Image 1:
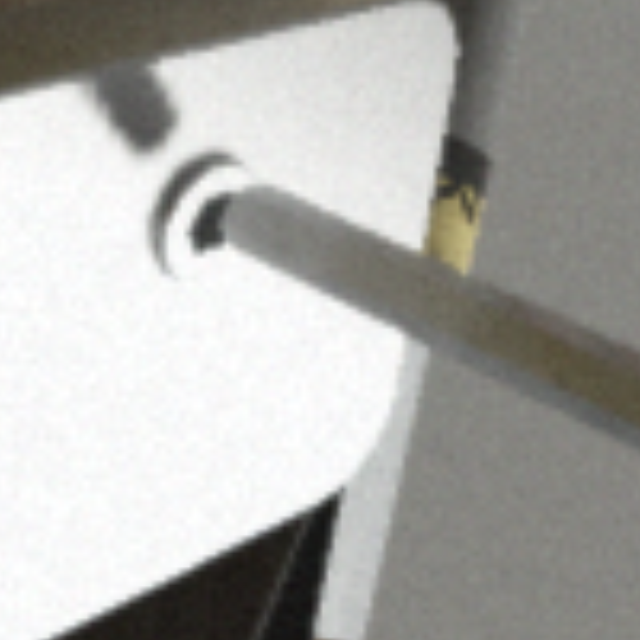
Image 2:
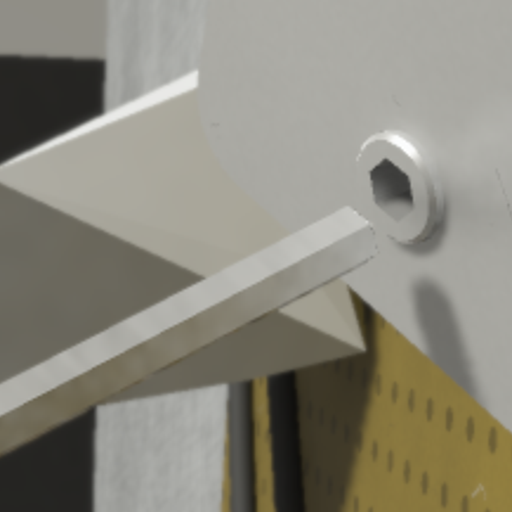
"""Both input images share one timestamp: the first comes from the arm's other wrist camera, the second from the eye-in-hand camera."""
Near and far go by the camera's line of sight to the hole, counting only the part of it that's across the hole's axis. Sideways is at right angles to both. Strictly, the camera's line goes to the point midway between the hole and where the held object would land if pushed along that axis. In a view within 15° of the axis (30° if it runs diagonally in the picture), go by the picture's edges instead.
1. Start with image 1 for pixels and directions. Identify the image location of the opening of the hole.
(213, 223)

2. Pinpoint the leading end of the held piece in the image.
(244, 214)

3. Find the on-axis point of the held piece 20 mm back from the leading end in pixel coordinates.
(471, 321)

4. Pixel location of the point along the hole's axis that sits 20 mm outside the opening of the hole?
(436, 351)

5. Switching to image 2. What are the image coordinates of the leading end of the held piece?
(358, 233)

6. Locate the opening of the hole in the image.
(391, 190)

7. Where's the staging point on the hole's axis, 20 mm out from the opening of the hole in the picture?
(179, 273)

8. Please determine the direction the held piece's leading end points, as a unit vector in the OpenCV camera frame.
[0.84, -0.41, 0.35]

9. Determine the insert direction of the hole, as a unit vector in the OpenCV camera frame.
[0.86, -0.32, 0.39]

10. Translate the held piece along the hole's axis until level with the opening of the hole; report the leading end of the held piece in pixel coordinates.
(392, 220)

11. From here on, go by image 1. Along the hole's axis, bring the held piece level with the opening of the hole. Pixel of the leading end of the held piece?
(209, 194)

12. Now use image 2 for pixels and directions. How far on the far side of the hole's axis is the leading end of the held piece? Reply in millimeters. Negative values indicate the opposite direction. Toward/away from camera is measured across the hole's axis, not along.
1.3

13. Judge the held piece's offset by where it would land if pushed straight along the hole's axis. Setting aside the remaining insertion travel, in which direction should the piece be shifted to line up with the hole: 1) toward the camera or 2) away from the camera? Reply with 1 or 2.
1

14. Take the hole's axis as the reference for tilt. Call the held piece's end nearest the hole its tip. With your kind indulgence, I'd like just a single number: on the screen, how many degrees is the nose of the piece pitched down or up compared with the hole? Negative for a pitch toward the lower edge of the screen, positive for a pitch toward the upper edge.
+5°

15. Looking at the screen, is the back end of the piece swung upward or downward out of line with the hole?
downward

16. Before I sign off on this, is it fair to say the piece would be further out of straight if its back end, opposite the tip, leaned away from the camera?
Yes

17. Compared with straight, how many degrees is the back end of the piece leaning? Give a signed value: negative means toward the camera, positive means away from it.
+2°

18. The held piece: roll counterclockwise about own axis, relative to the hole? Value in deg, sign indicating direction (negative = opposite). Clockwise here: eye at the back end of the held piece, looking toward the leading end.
0
